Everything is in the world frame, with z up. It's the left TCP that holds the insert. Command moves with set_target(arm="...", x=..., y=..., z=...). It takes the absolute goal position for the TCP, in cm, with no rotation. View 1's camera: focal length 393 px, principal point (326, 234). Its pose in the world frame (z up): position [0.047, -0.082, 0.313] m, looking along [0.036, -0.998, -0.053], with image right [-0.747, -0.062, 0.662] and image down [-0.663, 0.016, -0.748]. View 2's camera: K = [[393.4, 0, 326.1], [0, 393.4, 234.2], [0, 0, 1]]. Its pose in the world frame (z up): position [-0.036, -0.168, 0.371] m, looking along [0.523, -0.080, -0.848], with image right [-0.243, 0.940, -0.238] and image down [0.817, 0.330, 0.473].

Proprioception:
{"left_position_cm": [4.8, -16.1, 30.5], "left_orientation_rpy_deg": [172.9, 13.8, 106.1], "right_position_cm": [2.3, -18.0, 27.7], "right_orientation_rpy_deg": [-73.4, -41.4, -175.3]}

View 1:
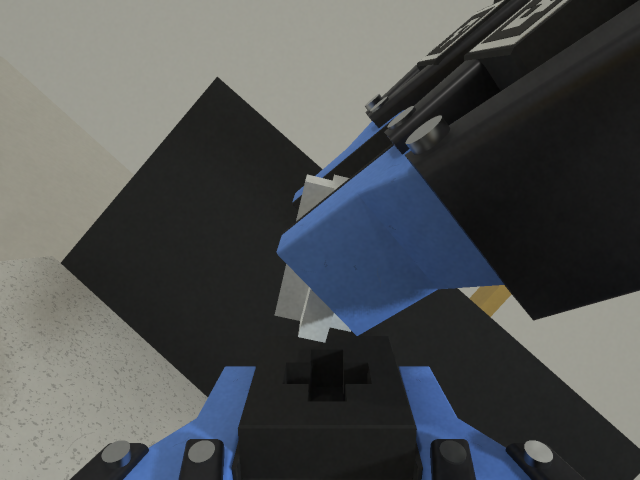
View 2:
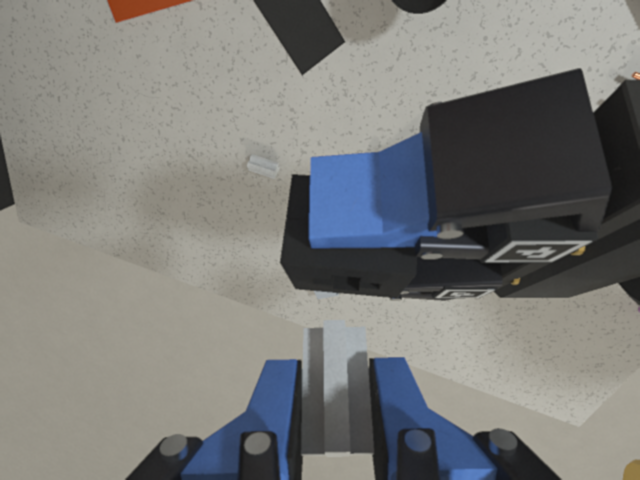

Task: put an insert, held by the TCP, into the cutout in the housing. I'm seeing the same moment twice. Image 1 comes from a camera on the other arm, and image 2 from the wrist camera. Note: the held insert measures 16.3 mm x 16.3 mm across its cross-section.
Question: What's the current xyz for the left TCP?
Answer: [4.8, -16.1, 30.5]
